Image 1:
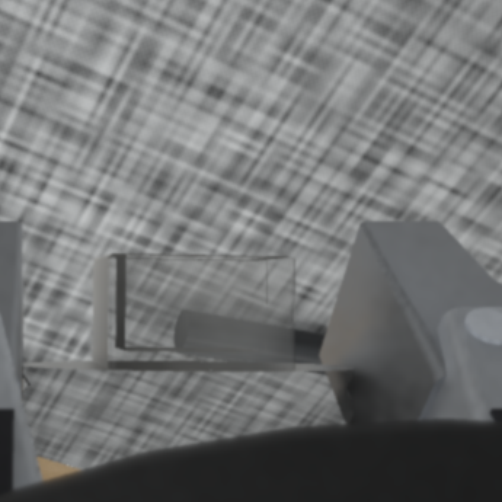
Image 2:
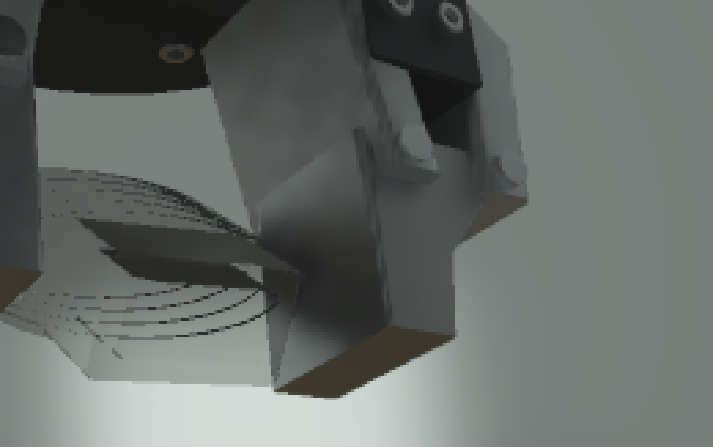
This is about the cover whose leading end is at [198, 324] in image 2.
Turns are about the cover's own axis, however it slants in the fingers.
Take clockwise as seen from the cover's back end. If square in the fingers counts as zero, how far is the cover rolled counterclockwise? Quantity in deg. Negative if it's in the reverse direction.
-5
